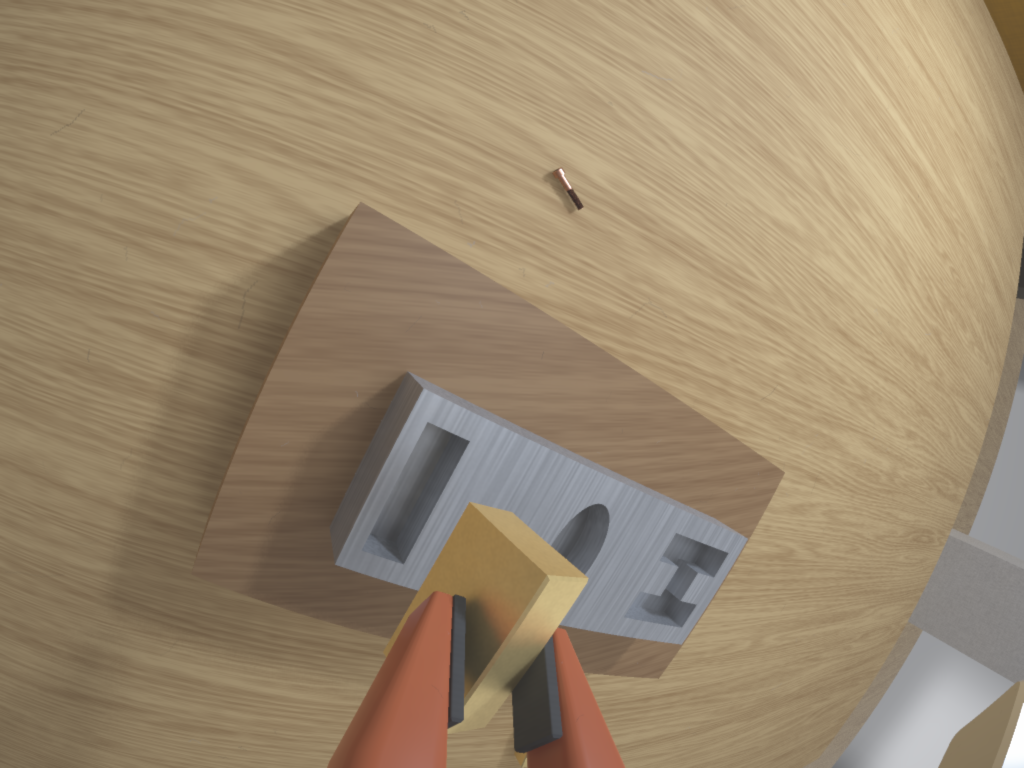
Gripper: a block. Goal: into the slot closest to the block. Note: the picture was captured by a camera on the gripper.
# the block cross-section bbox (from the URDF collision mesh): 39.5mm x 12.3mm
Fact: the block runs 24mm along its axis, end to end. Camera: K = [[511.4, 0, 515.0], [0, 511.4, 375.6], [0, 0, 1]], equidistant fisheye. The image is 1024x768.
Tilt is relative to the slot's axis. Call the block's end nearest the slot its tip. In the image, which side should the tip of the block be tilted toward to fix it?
Right
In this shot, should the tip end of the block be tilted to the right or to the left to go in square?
It should be tilted to the right.
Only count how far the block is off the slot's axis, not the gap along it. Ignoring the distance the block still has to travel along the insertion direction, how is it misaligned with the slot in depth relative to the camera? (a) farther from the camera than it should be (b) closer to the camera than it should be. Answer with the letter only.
a
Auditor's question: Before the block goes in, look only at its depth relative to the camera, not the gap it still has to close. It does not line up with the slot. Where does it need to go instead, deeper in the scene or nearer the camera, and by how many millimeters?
Nearer the camera, 2.1 mm
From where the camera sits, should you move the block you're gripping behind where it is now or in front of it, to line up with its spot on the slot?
In front
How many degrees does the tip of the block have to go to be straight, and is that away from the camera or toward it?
13.8°, away from the camera
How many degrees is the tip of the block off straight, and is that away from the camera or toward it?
13.8°, toward the camera
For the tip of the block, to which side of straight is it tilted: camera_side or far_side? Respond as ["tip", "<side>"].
["tip", "camera_side"]
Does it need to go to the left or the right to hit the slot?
right
